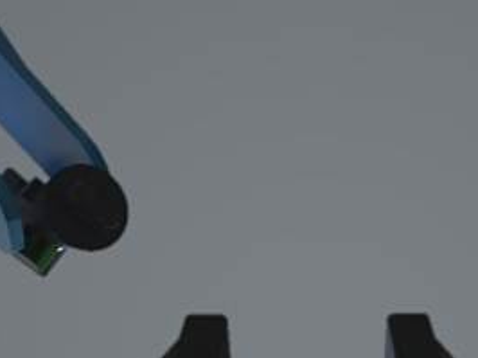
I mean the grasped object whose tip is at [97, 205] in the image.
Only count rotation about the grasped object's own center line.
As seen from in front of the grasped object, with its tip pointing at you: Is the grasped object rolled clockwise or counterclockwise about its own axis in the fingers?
counterclockwise

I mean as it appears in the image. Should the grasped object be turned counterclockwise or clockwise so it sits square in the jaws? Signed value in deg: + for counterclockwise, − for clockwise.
-32
